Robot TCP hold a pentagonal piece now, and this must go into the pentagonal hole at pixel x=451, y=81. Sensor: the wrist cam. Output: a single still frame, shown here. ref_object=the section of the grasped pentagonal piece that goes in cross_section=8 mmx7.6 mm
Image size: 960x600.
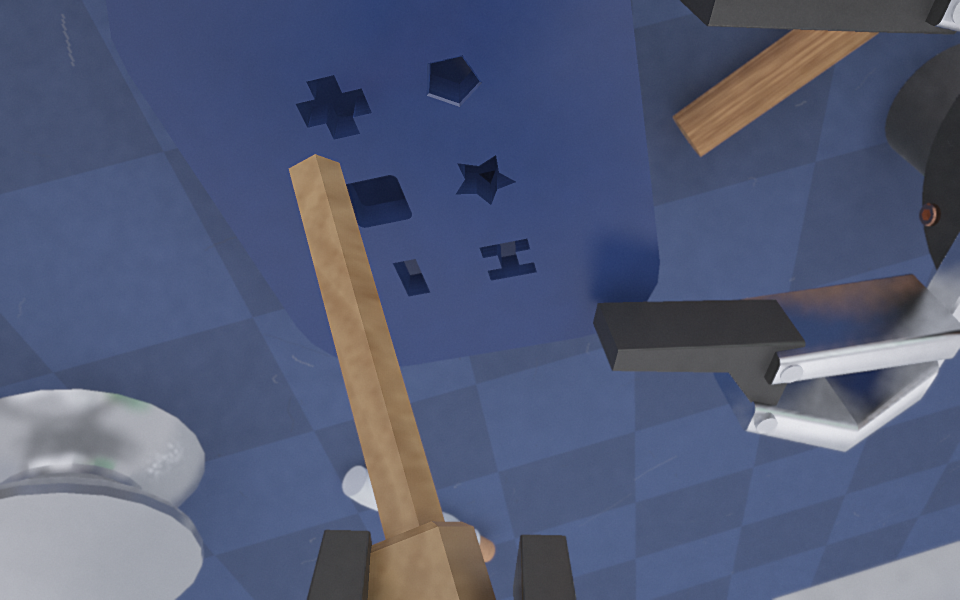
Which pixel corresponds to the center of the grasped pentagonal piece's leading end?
(314, 170)

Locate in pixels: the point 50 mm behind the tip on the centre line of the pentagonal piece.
(398, 475)

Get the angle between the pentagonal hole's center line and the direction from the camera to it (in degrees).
31.3°

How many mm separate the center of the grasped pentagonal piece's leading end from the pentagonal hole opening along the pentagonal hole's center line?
9.4 mm

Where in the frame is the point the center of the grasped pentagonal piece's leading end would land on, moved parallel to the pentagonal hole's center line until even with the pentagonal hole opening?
(322, 135)

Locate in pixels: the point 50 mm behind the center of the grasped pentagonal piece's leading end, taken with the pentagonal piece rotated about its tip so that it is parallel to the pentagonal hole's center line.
(251, 445)

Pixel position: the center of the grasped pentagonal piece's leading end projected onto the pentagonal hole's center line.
(450, 115)

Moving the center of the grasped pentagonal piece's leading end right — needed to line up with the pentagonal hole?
Yes

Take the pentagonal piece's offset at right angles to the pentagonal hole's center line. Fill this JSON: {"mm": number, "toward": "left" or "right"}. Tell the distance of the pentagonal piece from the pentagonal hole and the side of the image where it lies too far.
{"mm": 19.3, "toward": "left"}

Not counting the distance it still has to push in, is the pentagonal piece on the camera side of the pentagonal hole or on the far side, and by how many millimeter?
On the far side, 14.3 mm.

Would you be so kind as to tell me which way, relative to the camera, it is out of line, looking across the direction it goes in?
Away from the camera

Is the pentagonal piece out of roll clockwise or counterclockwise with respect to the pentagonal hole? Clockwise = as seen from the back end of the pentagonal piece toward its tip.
Counterclockwise

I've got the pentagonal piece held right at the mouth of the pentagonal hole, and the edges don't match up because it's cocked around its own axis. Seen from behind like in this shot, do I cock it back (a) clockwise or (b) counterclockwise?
a

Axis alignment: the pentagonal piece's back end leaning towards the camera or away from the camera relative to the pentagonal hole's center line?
Away

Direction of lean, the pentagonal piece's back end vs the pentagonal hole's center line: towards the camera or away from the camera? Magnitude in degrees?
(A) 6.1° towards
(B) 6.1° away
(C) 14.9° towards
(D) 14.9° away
D

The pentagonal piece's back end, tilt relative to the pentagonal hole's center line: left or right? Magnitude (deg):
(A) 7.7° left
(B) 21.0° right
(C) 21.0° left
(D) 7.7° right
B

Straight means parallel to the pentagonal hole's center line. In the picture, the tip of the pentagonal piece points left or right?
left
